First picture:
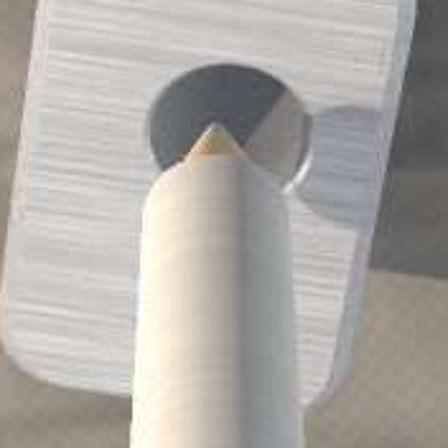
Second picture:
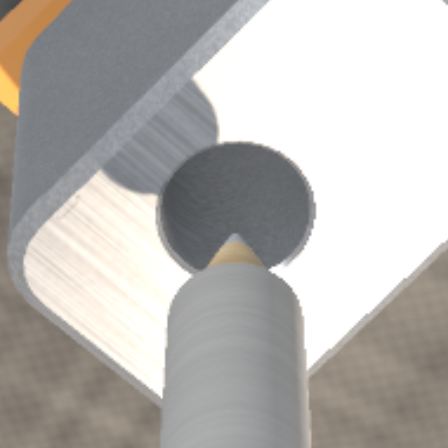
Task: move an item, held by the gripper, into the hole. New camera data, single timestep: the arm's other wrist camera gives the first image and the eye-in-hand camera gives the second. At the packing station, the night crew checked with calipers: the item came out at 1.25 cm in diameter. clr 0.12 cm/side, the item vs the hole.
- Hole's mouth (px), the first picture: [229, 138]
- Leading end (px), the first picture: [216, 128]
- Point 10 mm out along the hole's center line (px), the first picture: [224, 195]
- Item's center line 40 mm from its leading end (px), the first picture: [217, 381]
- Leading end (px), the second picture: [235, 239]
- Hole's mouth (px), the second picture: [235, 213]
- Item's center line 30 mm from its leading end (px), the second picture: [235, 405]
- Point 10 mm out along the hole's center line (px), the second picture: [242, 262]
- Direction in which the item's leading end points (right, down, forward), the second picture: [0.00, -0.33, 0.95]
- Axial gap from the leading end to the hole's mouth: 1 mm
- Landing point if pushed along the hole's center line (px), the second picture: [234, 233]
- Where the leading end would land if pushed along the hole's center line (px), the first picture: [216, 121]
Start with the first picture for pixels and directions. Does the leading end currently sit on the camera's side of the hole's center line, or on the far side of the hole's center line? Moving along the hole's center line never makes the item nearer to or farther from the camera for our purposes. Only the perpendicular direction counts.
Camera's side
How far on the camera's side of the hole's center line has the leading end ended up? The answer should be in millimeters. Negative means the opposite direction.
2
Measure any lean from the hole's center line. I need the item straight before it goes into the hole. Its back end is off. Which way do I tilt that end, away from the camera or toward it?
Away from the camera.
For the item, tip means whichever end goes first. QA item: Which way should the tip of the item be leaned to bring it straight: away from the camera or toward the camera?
The tip should be leaned 2° toward the camera.
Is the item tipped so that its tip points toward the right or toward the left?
Its tip points toward the left.
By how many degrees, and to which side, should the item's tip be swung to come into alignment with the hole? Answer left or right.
3 degrees, right
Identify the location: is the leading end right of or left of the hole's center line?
Left
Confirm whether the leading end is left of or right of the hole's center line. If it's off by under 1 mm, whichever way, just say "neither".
Left
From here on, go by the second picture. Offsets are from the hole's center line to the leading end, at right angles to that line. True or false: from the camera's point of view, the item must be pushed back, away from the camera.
False
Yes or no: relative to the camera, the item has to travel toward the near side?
Yes
